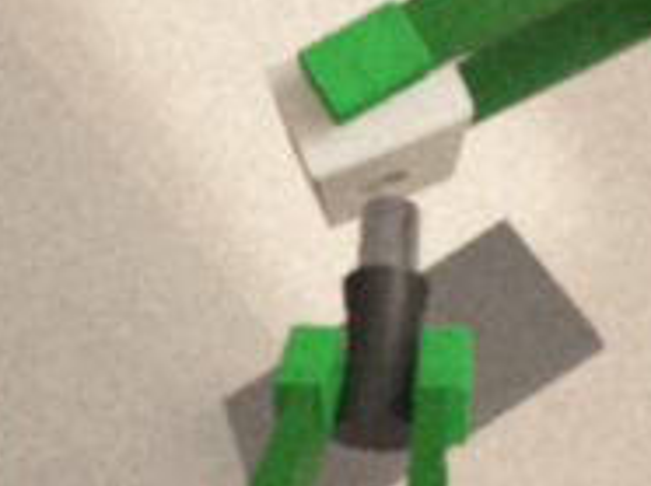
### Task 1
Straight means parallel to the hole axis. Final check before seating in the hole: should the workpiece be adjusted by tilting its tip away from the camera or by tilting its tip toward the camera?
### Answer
It should be adjusted by tilting its tip 27° toward the camera.

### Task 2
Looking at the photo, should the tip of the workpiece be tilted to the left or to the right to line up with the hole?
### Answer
To the left.

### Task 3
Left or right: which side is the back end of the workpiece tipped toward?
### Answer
Left
